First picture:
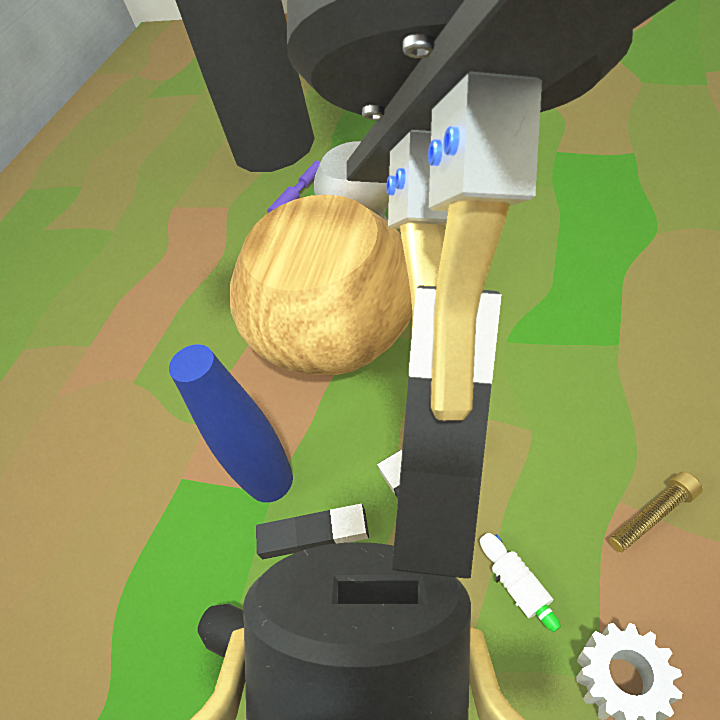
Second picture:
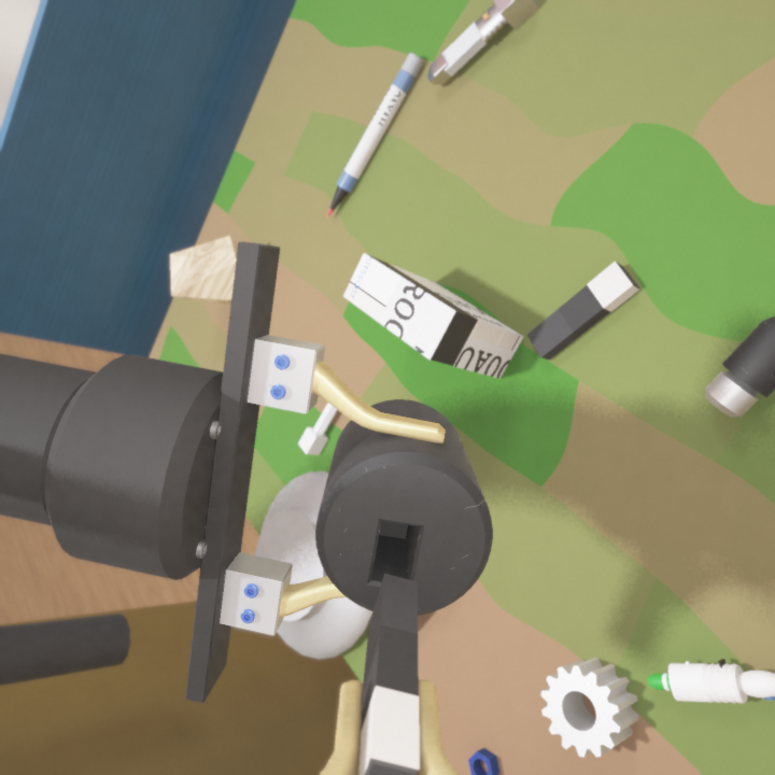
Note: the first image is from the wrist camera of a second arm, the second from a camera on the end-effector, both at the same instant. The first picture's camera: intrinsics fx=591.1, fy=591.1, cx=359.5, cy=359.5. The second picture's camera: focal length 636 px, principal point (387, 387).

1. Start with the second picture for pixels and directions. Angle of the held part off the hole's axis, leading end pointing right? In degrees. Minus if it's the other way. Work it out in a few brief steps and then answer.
Leading end at (393, 602)
30 mm back along its center line: (388, 690)
If it were straight, that would be at (394, 681)
The difference has a component of 6.6 px left
At about 4.94 px/mm, that's 6.6 / 4.94 = 1.3 mm
Its tail end leans asin(1.3 / 30) = 2° that way, so its leading end points right
Answer: 2
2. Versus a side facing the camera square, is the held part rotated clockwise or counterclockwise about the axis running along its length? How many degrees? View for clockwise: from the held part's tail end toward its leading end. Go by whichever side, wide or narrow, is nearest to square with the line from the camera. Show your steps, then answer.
Across its leading end, its midline runs from (378, 598) to (407, 605)
Square to the camera, that would run from (378, 601) to (407, 602)
So it's rolled about 12° clockwise
Answer: clockwise, 12 degrees
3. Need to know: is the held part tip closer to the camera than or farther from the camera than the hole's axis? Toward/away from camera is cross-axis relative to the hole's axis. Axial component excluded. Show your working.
The second picture: leading end at (393, 602), hole at (395, 555)
The first picture: leading end at (430, 565), hole at (379, 588)
Let g be the gap along the axis, d the offset away from the second picture's camera, and s the offset to the right in the second picture
s ≈ -0.9 mm
In the second picture it looks 11.1 mm out along the axis: 0.45 g + 0.89 d + 0.01 s = 11.1
In the first picture it looks 4.5 mm out along the axis: 0.88 g + 0.11 d + 0.46 s = 4.5
Solving: g = 4.3 mm, d = 10.3 mm
Answer: farther
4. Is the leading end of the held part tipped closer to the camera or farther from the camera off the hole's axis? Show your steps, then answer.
Leading end at (393, 602)
30 mm back along its center line: (388, 690)
If it were straight, that would be at (394, 681)
The difference has a component of 8.6 px farther from the camera
At about 4.34 px/mm, that's 8.6 / 4.34 = 2.0 mm
Its tail end leans asin(2.0 / 30) = 4° that way, so its leading end points closer to the camera
Answer: closer
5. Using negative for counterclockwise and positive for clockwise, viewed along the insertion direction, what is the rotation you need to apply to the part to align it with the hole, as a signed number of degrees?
-5°
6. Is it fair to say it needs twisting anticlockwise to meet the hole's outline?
Yes
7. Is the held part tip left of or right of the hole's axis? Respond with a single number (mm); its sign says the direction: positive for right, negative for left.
-0.9
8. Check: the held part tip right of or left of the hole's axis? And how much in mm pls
left, 0.9 mm
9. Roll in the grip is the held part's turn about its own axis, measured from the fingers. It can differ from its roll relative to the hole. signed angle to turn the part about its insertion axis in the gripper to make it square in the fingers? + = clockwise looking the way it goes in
-15°
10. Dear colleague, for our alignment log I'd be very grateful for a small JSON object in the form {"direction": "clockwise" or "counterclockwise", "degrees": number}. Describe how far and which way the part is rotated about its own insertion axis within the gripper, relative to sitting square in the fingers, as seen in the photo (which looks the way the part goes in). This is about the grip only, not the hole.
{"direction": "clockwise", "degrees": 15}
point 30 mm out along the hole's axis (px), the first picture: (379, 440)
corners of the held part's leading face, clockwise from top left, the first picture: (395, 553), (464, 560), (467, 578), (394, 570)
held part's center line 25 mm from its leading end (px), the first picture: (442, 444)
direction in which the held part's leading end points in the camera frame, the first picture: [-0.07, 0.99, 0.15]
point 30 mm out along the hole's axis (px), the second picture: (397, 623)
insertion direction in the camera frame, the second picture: [0.00, -0.21, 0.98]
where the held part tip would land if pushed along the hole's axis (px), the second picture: (392, 592)
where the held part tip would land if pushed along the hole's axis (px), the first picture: (430, 585)
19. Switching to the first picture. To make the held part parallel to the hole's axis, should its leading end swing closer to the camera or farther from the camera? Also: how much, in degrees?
closer, 1 degree
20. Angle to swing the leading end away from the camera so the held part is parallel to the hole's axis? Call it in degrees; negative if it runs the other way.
-1
